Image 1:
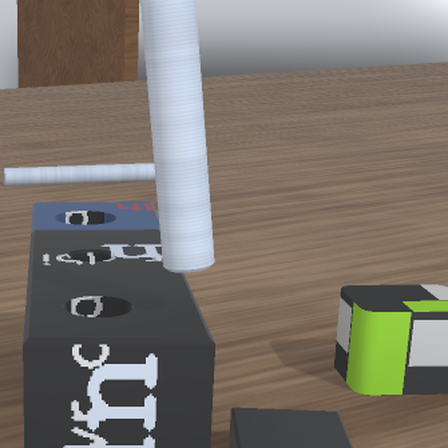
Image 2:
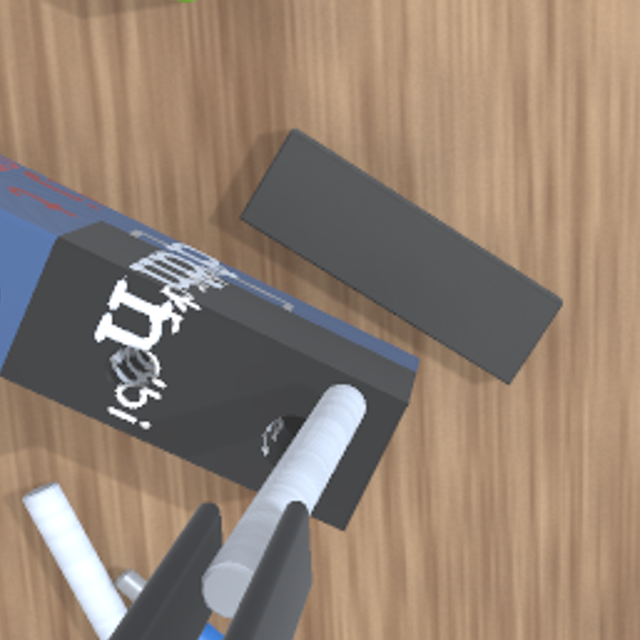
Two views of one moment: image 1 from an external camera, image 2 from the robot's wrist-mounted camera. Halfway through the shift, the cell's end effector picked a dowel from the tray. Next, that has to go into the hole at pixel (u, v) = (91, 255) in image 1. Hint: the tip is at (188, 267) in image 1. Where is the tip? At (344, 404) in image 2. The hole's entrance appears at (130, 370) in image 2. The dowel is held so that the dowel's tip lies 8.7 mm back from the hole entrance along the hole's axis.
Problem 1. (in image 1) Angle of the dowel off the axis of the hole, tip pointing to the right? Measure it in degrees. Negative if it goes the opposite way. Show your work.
Tip at (188, 267)
30 mm back along its center line: (174, 86)
If it were straight, that would be at (196, 85)
The difference has a component of 21.4 px to the left
At about 6.33 px/mm, that's 21.4 / 6.33 = 3.4 mm
Its back end leans asin(3.4 / 30) = 7° that way, so its tip points to the right
=> 7
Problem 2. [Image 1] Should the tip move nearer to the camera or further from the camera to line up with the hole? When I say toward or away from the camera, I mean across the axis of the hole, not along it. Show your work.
Image 1: tip at (188, 267), hole at (91, 255)
Image 2: tip at (344, 404), hole at (130, 370)
Let g be the gap along the axis, d the offset away from image 1's camera, and s the offset to the right in image 1
s ≈ 18.1 mm
In image 1 it looks -1.9 mm out along the axis: 0.97 g + 0.26 d - 0.01 s = -1.9
In image 2 it looks 30.1 mm across the axis (down is positive): -0.94 d - 0.34 s = 30.1
Solving: g = 8.6 mm, d = -38.6 mm
=> further
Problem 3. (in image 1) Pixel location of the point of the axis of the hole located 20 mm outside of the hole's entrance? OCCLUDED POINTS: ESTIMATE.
(92, 159)
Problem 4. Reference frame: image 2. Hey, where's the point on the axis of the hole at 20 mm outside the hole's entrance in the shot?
(99, 395)
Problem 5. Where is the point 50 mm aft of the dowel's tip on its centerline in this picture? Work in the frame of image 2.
(279, 511)
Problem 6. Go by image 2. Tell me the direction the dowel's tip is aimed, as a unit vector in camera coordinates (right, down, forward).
[0.02, -0.35, 0.94]
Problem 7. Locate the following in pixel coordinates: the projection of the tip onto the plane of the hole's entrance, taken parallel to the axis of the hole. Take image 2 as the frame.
(349, 393)
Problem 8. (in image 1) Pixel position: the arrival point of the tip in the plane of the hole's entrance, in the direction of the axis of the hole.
(186, 316)
